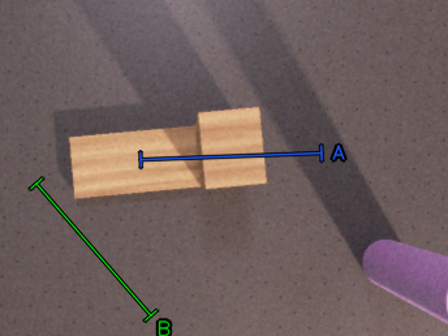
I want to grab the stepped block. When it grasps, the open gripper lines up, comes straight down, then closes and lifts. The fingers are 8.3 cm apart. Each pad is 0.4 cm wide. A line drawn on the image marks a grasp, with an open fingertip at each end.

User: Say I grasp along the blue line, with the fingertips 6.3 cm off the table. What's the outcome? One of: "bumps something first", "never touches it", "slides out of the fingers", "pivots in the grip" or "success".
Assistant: success
